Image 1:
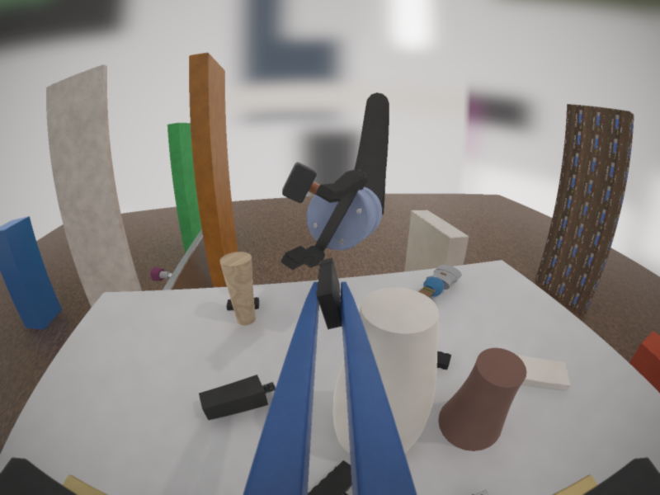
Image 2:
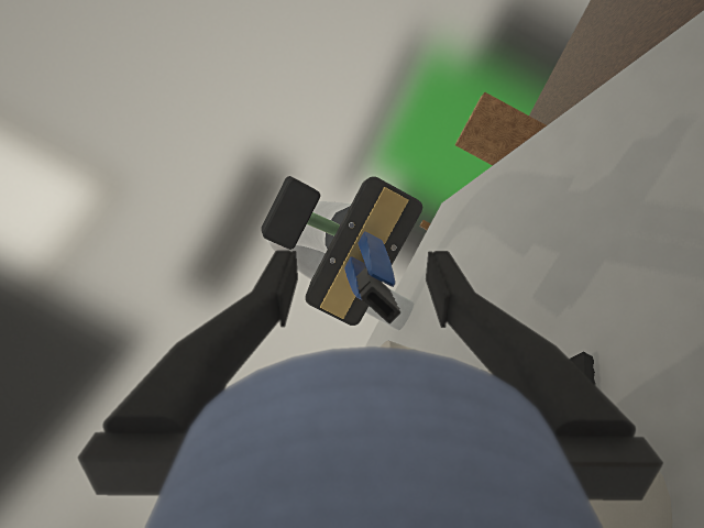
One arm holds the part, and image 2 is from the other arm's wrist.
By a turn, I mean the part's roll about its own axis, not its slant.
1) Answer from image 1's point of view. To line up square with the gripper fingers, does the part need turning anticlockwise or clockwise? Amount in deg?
Clockwise, 15 degrees

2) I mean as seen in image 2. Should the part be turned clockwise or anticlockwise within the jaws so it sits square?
Anticlockwise

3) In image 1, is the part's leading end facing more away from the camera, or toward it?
Away
